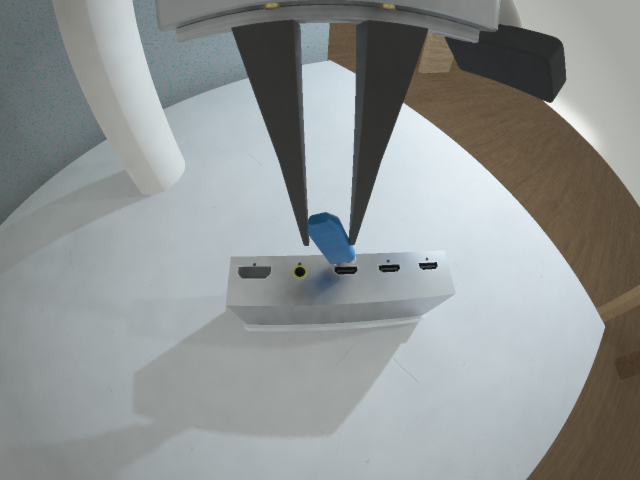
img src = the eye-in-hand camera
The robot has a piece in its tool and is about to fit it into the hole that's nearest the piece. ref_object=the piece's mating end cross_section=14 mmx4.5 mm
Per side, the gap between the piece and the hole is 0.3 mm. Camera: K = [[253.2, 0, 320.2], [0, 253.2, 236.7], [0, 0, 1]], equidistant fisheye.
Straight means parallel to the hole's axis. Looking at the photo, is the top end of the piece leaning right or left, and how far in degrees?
Left, 21°

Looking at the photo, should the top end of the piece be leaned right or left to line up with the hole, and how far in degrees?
Right, 21°

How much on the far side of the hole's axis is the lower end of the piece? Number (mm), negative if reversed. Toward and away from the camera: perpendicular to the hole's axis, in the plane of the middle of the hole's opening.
2.8

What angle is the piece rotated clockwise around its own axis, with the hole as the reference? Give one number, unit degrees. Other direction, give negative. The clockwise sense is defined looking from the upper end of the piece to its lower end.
3

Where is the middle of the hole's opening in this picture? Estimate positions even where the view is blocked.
(346, 270)

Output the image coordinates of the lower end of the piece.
(345, 262)

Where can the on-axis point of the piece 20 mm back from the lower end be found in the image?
(336, 247)

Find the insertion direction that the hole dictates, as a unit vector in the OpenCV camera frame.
[-0.04, 0.51, 0.86]

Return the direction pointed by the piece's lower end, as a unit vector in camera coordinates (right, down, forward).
[0.34, 0.50, 0.79]

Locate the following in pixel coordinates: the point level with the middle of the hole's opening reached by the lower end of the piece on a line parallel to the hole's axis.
(344, 265)

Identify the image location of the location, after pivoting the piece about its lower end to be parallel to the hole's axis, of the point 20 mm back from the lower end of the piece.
(350, 247)
